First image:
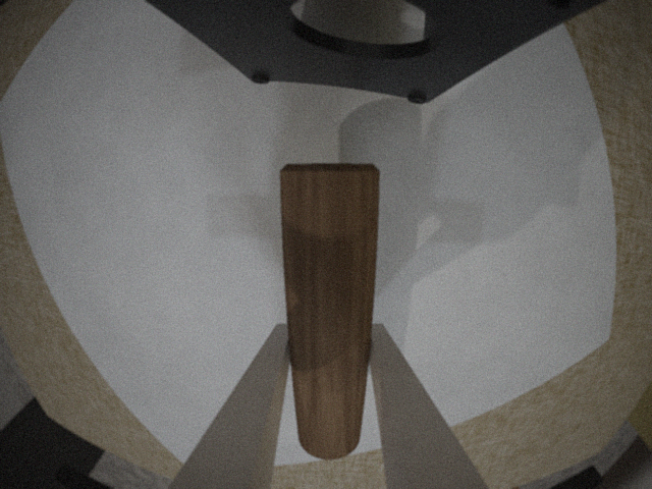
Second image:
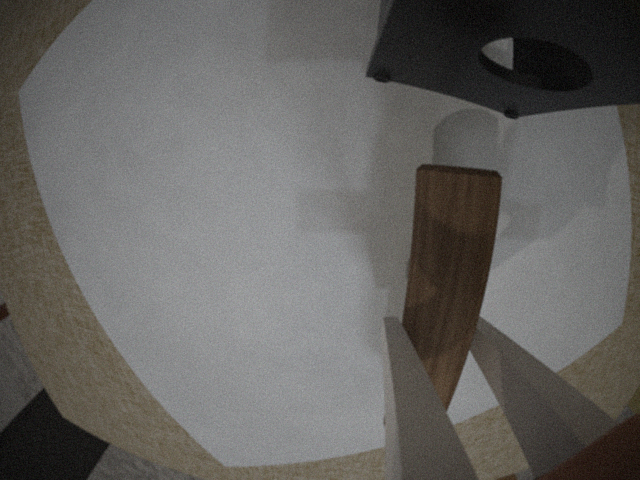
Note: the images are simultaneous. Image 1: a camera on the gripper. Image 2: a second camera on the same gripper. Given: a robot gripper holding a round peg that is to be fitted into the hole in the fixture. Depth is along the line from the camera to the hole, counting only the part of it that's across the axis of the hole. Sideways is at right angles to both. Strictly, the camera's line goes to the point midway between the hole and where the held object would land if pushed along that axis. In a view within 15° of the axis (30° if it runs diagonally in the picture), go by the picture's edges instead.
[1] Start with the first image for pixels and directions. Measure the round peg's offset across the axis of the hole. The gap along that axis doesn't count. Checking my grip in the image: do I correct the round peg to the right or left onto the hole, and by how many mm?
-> Right, 3 mm
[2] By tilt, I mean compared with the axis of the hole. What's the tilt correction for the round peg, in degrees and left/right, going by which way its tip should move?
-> 7.9° right
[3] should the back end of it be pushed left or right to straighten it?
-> left
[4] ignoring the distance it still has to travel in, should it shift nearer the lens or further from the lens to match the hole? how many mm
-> nearer the lens, 31 mm
